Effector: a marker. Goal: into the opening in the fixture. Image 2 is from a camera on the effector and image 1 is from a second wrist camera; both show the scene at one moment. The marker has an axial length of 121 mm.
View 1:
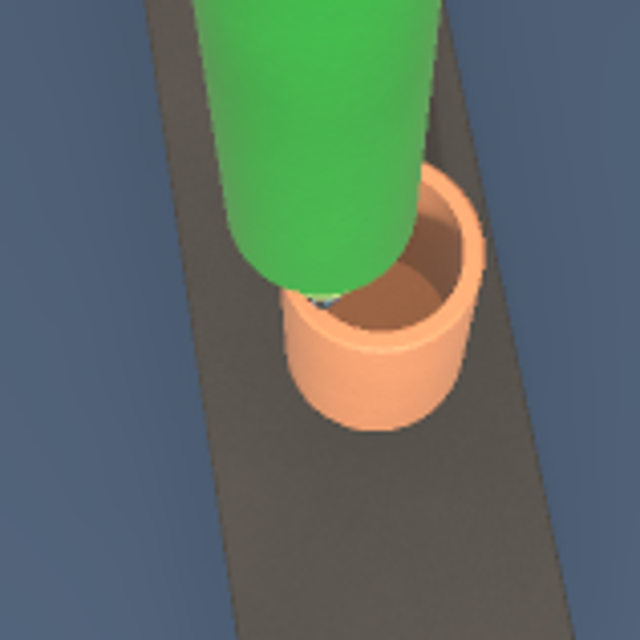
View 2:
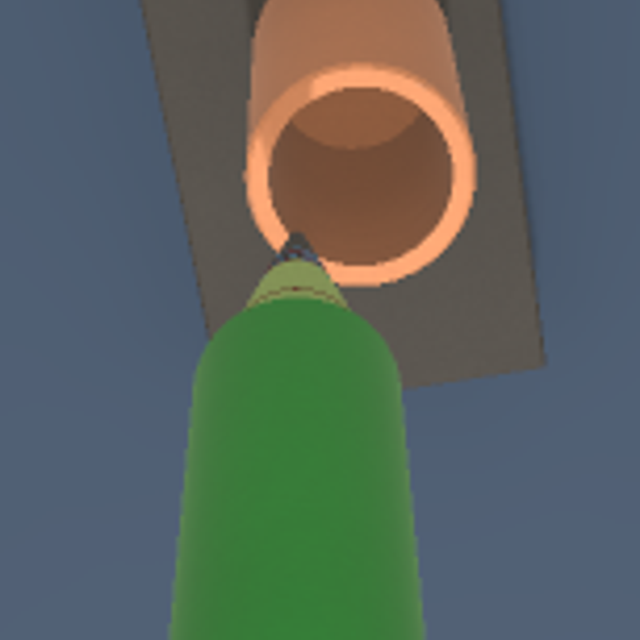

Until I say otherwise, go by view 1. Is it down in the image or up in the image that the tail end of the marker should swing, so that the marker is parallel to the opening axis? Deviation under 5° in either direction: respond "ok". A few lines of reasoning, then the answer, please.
Leading end at [323, 302]
50 mm back along its center line: [320, 142]
If it were straight, that would be at [320, 142]
The difference has a component of 0.0 px up in the image
At about 12.84 px/mm, that's 0.0 / 12.84 = 0.0 mm
Its tail end leans asin(0.0 / 50) = 0° that way
Answer: ok
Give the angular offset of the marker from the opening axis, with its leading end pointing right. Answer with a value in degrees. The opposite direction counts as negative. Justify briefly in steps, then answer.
Leading end at [323, 302]
50 mm back along its center line: [320, 142]
If it were straight, that would be at [320, 142]
The difference has a component of 0.0 px left
At about 13.44 px/mm, that's 0.0 / 13.44 = 0.0 mm
Its tail end leans asin(0.0 / 50) = 0° that way
Answer: 0
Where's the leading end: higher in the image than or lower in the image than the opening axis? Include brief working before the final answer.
Leading end at [323, 302], opening at [381, 249]
Gap along the axis ≈ 0.6 mm
Pushed straight in, it lands at [323, 304]
Its miss has a component of 54.7 px down in the image
Scale that way ≈ 10.33 px/mm
Offset = 54.7 / 10.33 = 5.3 mm
Answer: lower
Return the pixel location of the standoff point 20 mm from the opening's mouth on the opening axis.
[385, 190]
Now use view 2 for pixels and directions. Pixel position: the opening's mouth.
[360, 178]
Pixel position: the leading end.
[297, 239]
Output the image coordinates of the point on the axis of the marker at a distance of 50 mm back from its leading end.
[297, 485]
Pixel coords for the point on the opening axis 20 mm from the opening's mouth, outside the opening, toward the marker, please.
[366, 258]
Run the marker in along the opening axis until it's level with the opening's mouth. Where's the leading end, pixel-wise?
[297, 237]
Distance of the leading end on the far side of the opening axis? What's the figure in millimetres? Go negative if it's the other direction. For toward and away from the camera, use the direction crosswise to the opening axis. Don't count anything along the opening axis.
5.1
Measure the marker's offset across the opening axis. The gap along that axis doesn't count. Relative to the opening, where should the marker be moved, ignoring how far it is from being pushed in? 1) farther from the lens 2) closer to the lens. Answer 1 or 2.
2
